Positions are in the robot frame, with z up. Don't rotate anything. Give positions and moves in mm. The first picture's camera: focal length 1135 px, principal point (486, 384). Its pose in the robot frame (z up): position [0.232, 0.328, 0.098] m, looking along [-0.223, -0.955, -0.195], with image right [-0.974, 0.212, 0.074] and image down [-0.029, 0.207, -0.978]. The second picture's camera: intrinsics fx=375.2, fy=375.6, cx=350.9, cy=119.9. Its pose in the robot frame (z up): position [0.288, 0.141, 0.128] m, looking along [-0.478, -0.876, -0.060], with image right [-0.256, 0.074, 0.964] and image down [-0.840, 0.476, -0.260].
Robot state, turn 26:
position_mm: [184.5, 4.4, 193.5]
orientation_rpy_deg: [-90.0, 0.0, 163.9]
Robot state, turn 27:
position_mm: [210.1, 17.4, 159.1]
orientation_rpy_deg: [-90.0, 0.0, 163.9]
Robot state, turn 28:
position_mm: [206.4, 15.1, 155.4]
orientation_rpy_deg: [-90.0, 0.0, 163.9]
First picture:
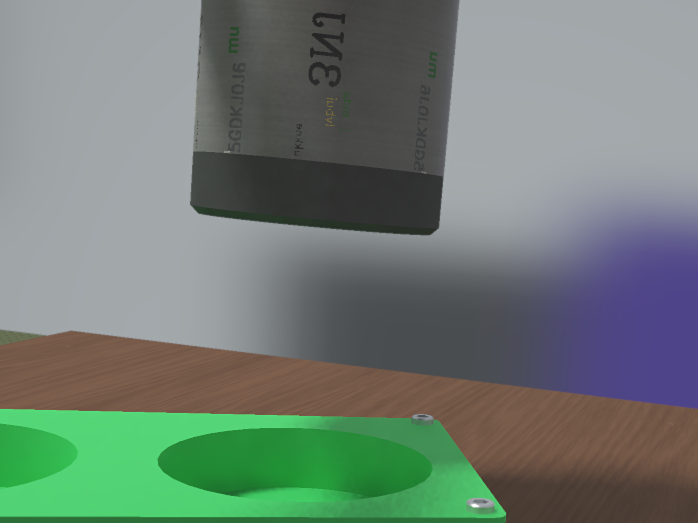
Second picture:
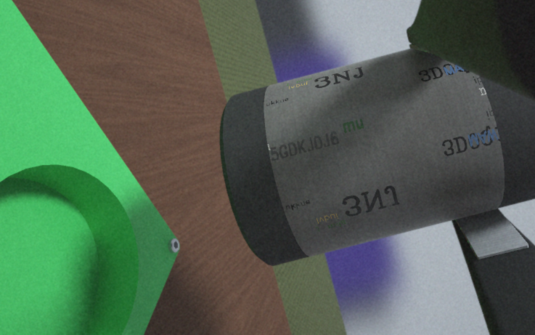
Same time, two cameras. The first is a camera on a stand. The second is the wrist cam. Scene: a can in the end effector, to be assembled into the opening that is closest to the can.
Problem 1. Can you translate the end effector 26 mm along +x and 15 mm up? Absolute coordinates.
[232.4, 15.1, 170.4]
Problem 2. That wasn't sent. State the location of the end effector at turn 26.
[184.5, 4.4, 193.5]
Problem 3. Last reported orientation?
[-90.0, 0.0, 163.9]
